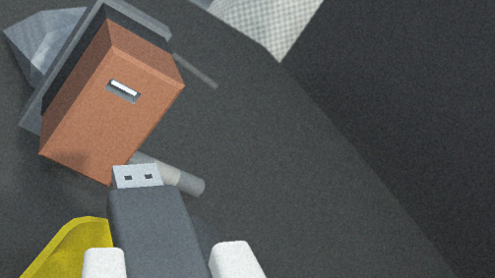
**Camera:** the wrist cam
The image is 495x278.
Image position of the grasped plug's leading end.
(133,170)
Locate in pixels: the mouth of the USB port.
(122,91)
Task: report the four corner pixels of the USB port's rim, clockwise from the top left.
(111,77), (141,93), (134,104), (103,88)
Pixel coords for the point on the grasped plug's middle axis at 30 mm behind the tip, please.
(157,251)
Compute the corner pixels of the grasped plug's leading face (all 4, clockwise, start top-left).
(111,165), (156,162), (154,175), (111,178)
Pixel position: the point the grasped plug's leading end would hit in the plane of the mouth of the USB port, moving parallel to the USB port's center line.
(120,96)
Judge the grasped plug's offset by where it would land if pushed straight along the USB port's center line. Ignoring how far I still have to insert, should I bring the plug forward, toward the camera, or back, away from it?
I should bring it forward.
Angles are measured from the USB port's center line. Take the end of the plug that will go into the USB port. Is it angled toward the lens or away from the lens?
Toward the lens
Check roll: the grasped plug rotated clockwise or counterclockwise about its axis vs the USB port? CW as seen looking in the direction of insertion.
Counterclockwise
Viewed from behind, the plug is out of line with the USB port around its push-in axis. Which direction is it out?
Counterclockwise
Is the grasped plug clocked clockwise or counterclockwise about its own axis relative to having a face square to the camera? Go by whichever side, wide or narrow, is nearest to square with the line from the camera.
Clockwise
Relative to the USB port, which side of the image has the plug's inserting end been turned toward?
Left
